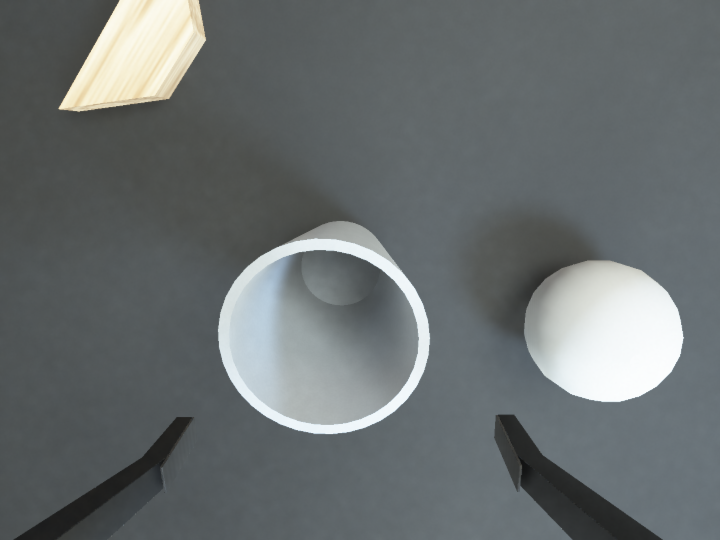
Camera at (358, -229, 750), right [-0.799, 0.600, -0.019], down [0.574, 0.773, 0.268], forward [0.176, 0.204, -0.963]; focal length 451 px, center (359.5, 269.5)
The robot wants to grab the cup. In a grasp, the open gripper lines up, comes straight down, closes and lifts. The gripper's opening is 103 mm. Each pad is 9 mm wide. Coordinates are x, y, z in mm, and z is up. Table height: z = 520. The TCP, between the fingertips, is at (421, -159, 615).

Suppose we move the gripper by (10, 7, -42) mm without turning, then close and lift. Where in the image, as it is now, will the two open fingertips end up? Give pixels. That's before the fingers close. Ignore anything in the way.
(224, 394) and (457, 392)

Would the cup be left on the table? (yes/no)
yes

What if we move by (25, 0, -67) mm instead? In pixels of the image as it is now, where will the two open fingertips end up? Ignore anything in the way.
(208, 373) and (415, 371)

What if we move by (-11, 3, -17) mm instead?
(238, 392) and (511, 390)
